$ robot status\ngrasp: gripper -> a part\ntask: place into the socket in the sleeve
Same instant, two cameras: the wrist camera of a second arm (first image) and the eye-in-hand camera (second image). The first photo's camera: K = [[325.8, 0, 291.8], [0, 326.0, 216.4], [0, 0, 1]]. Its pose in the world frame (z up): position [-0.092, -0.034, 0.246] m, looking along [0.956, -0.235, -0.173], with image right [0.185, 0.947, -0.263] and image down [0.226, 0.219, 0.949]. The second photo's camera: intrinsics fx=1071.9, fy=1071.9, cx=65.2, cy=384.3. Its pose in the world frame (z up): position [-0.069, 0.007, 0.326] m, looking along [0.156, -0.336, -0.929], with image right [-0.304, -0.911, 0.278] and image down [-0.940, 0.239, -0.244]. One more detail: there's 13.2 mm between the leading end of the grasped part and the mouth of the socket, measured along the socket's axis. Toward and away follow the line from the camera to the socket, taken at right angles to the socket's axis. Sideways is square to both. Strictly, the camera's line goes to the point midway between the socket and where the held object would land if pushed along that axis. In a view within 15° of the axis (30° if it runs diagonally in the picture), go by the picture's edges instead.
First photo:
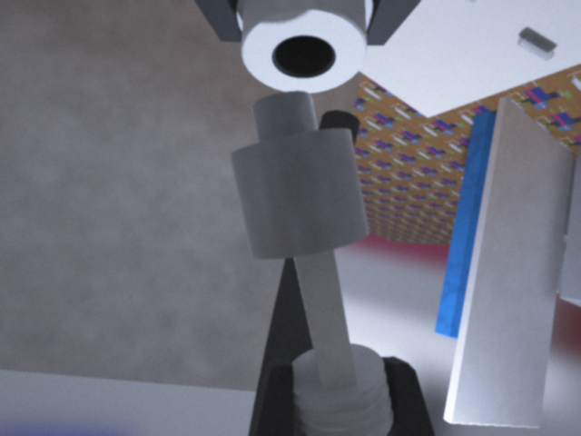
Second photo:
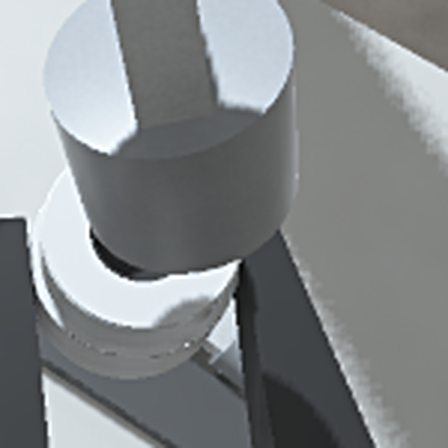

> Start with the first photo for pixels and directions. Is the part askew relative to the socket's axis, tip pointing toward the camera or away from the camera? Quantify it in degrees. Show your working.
If it were straight, the part would be seen about 59° from end-on
It's seen about 76° from end-on
Its tail end leans 76 - 59 = 17° away from the camera, so its tip points toward the camera
So: toward, 17°

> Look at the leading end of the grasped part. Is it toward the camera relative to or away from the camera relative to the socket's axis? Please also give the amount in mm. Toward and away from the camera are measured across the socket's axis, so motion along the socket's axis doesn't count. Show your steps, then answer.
The first photo: tip at (281, 100), socket at (303, 59)
The second photo: tip at (196, 226), socket at (142, 231)
Let g be the gap along the axis, d the offset away from the first photo's camera, and s the offset to the right in the first photo
s ≈ -4.7 mm
In the first photo it looks 7.6 mm out along the axis: 0.8 g + 0.61 d + 0.02 s = 7.6
In the second photo it looks 2.5 mm out along the axis: 0.36 g + 0.86 d - 0.37 s = 2.5
Solving: g = 13.1 mm, d = -4.6 mm
So: toward, 4.6 mm

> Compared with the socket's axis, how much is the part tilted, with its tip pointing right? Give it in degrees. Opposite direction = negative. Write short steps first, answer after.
Tip at (281, 100)
50 mm back along its center line: (327, 334)
If it were straight, that would be at (274, 365)
The difference has a component of 54.7 px right
At about 5.16 px/mm, that's 54.7 / 5.16 = 10.6 mm
Its tail end leans asin(10.6 / 50) = 12° that way, so its tip points left
So: -12
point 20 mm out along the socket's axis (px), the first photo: (303, 142)
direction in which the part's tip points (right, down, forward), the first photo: [-0.20, -0.98, -0.09]
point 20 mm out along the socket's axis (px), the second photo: (160, 172)
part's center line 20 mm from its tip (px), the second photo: (176, 120)
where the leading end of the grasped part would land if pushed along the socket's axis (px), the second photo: (181, 260)
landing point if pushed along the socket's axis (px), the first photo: (282, 43)

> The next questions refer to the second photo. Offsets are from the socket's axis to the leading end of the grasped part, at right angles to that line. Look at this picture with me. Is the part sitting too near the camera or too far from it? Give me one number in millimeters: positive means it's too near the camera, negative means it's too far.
+2.0 mm

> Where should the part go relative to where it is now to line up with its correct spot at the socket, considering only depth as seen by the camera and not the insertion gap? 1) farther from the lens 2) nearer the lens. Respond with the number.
1

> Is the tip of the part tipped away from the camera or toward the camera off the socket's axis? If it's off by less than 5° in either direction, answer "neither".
toward
